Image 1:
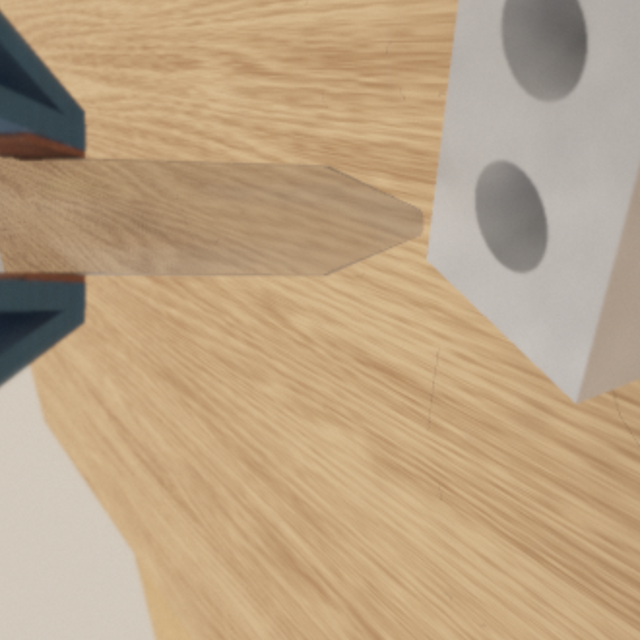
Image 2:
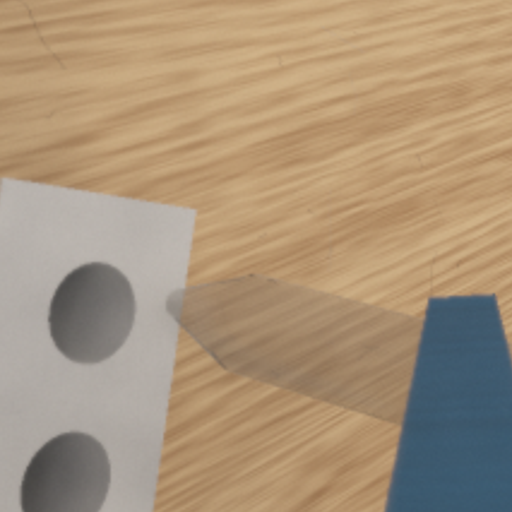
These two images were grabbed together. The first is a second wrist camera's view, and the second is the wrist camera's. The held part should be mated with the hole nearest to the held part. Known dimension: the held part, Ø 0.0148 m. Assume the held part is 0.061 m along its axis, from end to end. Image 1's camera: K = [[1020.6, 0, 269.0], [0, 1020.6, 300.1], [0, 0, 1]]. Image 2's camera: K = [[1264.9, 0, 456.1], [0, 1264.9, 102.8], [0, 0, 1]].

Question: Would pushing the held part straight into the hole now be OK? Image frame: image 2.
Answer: No. Swing the held part's tail end 7° up in the image and 17° toward the camera, pivoting on its tip. Shift the held part 3.3 mm down in the image and 7.6 mm toward the camera. Then slide it straight in.

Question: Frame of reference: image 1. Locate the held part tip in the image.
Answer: (419, 222)

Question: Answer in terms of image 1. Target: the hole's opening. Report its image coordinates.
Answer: (509, 217)

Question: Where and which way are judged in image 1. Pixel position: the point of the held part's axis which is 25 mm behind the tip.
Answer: (237, 219)

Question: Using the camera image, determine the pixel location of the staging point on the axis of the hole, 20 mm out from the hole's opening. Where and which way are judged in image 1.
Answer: (378, 257)

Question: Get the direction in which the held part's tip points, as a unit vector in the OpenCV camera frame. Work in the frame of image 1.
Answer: [0.98, 0.00, 0.22]

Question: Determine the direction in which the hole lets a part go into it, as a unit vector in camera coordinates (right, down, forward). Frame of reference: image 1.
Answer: [0.90, -0.28, 0.35]

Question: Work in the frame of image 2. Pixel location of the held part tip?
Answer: (173, 301)

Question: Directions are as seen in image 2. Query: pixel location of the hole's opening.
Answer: (93, 313)

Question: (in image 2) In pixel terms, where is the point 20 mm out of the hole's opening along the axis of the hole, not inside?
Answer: (176, 325)

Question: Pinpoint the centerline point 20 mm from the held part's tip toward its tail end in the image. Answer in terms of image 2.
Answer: (283, 334)

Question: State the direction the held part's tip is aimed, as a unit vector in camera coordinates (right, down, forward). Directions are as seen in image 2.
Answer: [-0.89, -0.17, 0.42]

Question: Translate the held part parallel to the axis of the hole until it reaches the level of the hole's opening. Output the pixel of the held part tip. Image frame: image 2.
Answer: (138, 297)

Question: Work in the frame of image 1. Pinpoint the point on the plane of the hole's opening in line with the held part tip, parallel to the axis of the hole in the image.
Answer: (472, 207)

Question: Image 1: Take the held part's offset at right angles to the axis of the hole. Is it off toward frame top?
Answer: Yes

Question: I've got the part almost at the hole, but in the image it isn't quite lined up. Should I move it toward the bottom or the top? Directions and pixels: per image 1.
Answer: bottom

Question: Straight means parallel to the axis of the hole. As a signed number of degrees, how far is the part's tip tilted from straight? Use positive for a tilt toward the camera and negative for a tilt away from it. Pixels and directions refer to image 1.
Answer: +8°

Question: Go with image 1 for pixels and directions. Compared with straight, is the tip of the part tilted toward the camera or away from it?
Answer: The tip is tilted 8° toward the camera.
